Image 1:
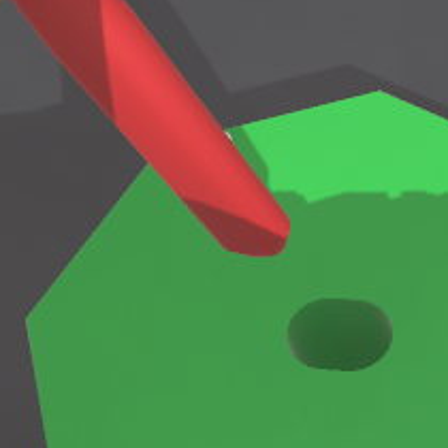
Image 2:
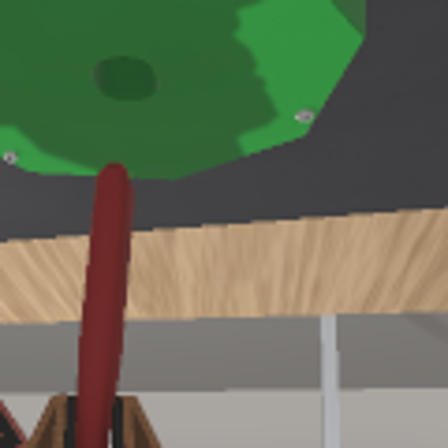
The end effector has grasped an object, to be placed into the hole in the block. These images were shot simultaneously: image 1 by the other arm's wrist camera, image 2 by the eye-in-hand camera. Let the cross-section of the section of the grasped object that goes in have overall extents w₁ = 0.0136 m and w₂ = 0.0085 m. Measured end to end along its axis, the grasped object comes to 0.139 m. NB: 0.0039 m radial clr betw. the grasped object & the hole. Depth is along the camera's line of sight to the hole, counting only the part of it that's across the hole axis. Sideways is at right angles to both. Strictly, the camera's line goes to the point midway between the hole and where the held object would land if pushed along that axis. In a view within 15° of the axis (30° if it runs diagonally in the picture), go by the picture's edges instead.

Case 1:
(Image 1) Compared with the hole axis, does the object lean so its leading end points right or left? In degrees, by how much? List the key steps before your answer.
Leading end at [265, 244]
50 mm back along its center line: [87, 25]
If it were straight, that would be at [158, 24]
The difference has a component of 66.3 px left
At about 7.65 px/mm, that's 66.3 / 7.65 = 8.7 mm
Its rear end leans asin(8.7 / 50) = 10° that way, so its leading end points right
=> 10° right
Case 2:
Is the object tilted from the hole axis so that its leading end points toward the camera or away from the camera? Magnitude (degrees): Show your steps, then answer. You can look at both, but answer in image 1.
Leading end at [265, 244]
50 mm back along its center line: [87, 25]
If it were straight, that would be at [158, 24]
The difference has a component of 30.2 px away from the camera
At about 5.78 px/mm, that's 30.2 / 5.78 = 5.2 mm
Its rear end leans asin(5.2 / 50) = 6° that way, so its leading end points toward the camera
=> 6° toward
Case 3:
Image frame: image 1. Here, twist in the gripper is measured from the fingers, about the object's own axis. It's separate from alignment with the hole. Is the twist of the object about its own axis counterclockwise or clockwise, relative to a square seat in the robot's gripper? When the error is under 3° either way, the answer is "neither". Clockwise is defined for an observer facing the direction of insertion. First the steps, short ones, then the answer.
Across its leading end, its midline runs from [244, 244] to [286, 243]
Square in the fingers, that would run from [246, 239] to [284, 249]
So it's rolled about 16° counterclockwise
=> Counterclockwise
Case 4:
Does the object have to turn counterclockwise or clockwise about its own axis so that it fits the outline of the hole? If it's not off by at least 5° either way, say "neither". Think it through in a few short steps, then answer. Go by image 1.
Across its leading end, its midline runs from [244, 244] to [286, 243]
Matched to the hole, that would run from [244, 245] to [286, 243]
So it's rolled about 2° clockwise
=> neither
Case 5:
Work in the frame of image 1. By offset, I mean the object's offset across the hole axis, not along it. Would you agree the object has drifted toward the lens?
No
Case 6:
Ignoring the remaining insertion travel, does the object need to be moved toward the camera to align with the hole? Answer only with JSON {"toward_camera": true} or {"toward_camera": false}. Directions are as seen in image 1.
{"toward_camera": true}
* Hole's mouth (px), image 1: [339, 334]
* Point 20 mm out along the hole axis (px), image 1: [315, 278]
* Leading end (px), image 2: [117, 172]
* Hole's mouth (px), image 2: [125, 80]
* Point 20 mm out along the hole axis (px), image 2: [124, 149]
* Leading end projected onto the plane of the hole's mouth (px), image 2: [119, 66]
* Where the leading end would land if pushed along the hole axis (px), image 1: [307, 331]
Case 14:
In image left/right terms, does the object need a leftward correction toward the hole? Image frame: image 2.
No
